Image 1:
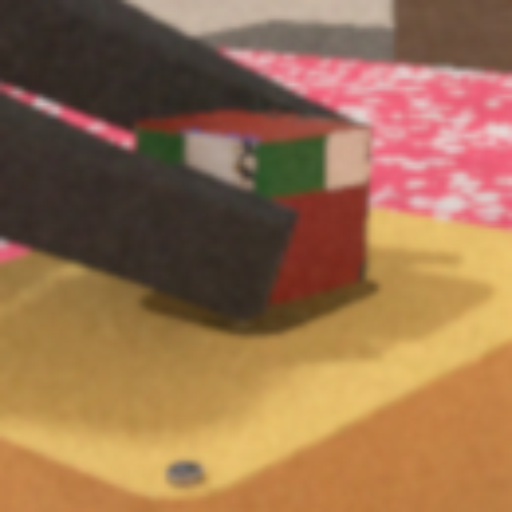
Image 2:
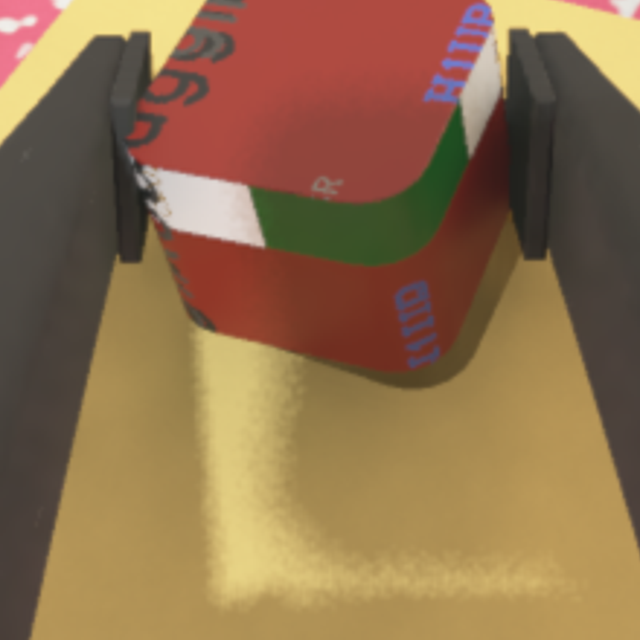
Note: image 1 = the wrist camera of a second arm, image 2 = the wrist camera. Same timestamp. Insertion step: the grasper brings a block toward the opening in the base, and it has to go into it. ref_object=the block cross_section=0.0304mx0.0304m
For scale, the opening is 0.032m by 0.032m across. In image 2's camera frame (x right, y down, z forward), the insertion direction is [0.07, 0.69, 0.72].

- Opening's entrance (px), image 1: (258, 294)
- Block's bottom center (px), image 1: (251, 276)
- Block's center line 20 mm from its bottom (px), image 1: (253, 154)
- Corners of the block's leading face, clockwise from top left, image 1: (120, 277), (244, 249), (381, 276), (260, 309)
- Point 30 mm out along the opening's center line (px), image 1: (246, 111)
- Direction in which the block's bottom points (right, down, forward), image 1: [-0.01, 0.96, 0.28]
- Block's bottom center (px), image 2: (350, 242)
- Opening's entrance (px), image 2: (365, 244)
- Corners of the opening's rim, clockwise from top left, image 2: (294, 108), (554, 181), (450, 407), (166, 311)
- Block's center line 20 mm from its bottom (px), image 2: (318, 107)
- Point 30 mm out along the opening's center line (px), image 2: (351, 44)
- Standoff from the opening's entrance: 2.5 mm
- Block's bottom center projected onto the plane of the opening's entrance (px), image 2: (351, 256)
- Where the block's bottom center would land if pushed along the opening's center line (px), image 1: (252, 291)
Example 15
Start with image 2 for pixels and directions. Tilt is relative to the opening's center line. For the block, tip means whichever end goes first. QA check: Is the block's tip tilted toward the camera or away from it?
The tip is tilted 3° toward the camera.
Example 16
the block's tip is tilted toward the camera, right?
yes
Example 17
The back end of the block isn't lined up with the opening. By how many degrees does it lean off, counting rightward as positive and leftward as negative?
-6°
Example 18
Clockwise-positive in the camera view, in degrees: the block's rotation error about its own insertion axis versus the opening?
-2°
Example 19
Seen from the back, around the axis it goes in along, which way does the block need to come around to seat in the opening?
Clockwise
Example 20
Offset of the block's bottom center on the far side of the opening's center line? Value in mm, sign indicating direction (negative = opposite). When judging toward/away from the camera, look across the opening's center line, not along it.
-1.5
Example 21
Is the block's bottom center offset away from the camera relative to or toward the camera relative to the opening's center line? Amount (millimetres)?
Toward, 1.5 mm
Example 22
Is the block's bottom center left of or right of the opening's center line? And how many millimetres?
Left, 1.6 mm
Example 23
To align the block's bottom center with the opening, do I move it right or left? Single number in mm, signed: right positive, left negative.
1.6
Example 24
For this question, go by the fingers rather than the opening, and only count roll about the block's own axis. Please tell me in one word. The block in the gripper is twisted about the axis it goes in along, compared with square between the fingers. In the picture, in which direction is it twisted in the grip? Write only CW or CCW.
CW
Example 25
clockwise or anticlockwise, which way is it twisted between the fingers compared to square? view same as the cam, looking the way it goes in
clockwise
